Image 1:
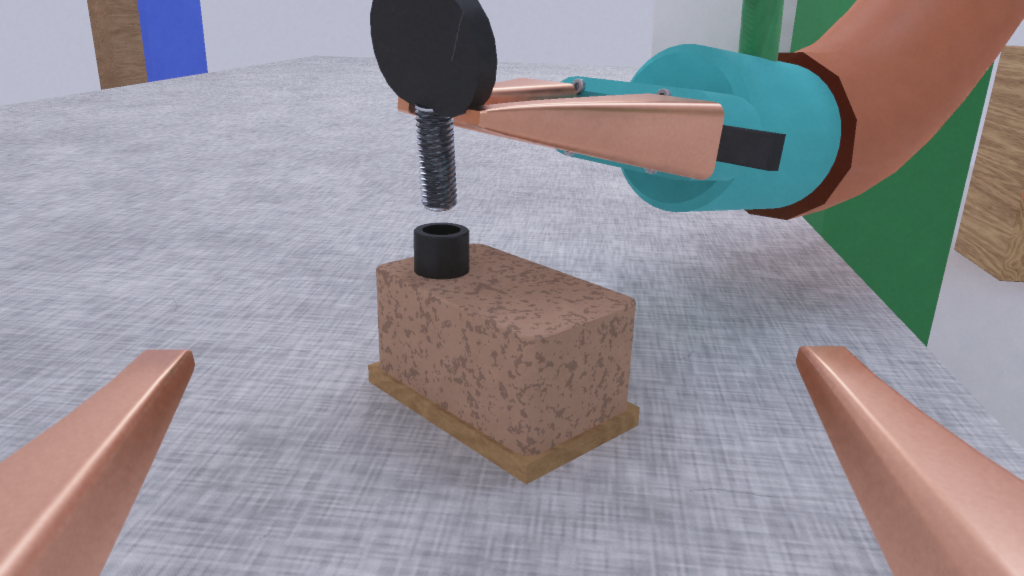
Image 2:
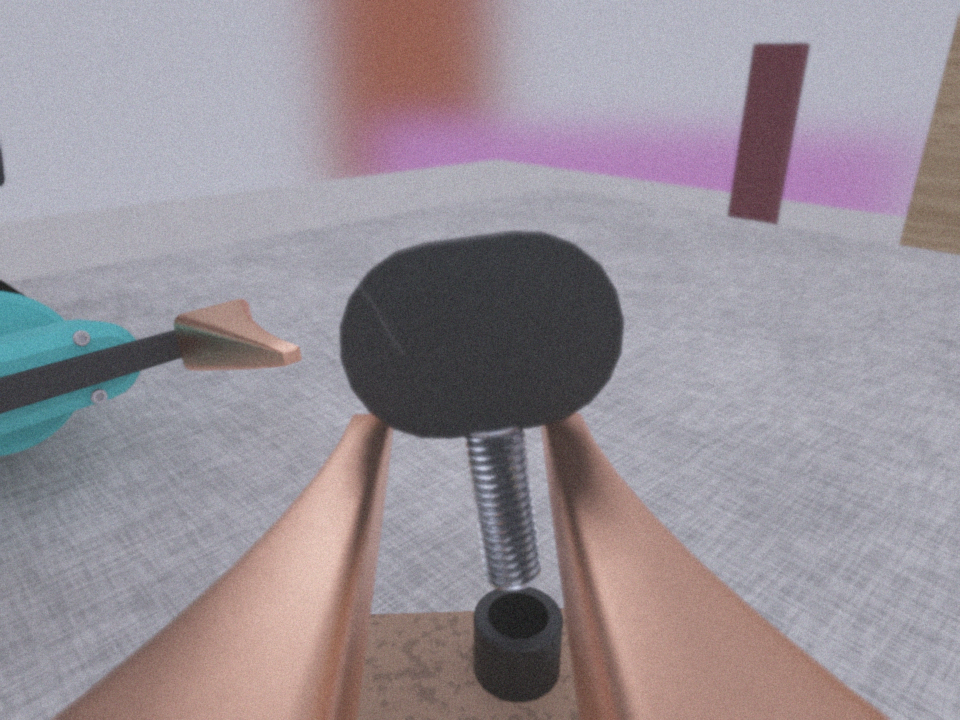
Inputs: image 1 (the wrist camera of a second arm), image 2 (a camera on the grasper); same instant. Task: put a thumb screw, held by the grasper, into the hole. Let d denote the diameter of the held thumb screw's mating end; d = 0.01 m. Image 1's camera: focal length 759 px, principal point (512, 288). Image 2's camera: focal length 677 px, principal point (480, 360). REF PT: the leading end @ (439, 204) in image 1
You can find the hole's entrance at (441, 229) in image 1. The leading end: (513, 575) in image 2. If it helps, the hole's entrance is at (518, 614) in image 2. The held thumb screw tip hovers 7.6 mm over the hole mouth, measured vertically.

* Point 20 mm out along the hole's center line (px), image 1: (441, 157)
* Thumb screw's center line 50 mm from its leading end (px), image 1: (428, 13)
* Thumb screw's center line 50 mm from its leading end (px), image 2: (475, 287)
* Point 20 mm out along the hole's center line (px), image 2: (521, 520)
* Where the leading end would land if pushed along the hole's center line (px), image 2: (512, 609)
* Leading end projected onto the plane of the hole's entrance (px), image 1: (439, 231)
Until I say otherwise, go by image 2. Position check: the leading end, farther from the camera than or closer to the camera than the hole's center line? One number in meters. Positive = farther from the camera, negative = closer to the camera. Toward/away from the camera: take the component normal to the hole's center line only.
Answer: 0.0012
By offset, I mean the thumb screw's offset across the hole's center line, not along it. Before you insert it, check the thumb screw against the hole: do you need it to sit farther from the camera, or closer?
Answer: Closer
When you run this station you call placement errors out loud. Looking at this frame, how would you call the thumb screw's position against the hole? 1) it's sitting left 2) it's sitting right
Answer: 1
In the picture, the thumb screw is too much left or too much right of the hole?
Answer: Too much left
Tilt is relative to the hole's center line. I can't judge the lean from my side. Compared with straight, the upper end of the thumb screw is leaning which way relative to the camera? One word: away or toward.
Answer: away
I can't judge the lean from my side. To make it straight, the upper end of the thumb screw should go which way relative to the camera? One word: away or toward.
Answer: toward
